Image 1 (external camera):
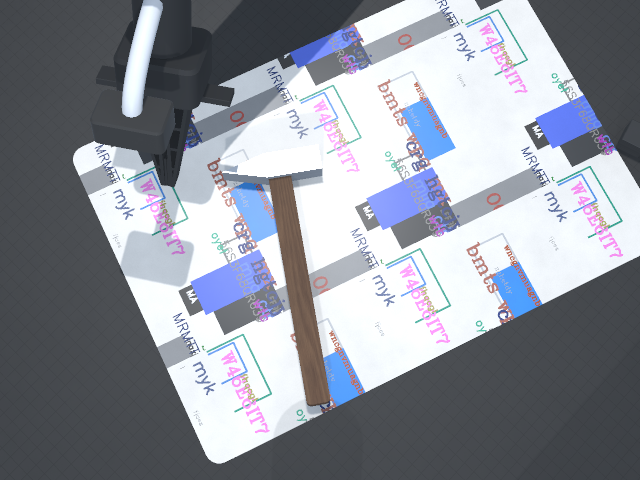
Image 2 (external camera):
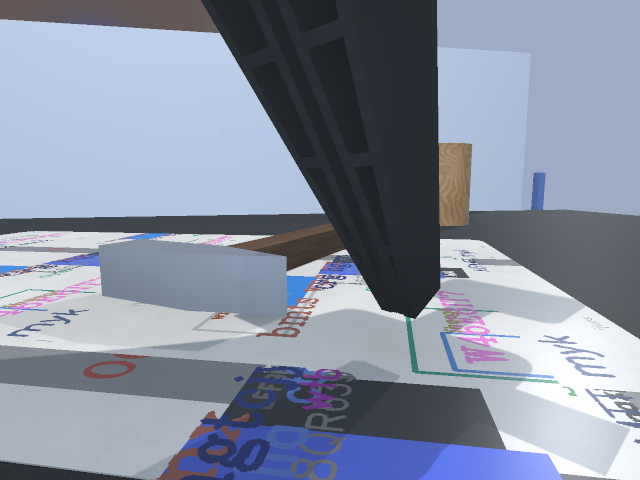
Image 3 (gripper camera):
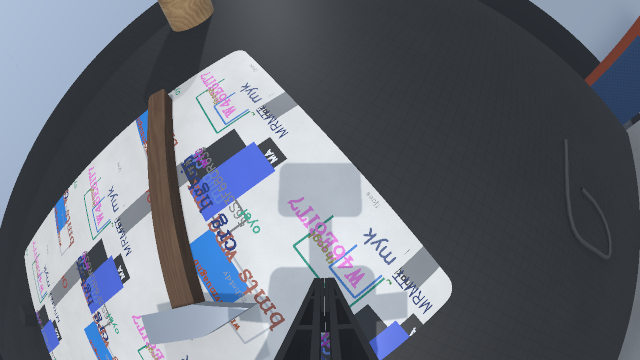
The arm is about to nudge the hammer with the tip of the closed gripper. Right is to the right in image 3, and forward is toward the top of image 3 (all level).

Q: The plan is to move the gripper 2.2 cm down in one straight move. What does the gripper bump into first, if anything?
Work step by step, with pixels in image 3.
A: Path of the gripper's tip: (324, 288) to (324, 285)
Height above the table: 1.3 cm to -0.9 cm
After 1.0 cm, a finger hits the table at (327, 295).
Answer: The table

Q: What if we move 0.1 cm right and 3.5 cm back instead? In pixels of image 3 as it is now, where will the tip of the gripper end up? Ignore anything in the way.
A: (326, 344)

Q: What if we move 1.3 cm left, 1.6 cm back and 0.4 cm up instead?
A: (302, 315)

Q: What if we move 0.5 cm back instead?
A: (324, 295)
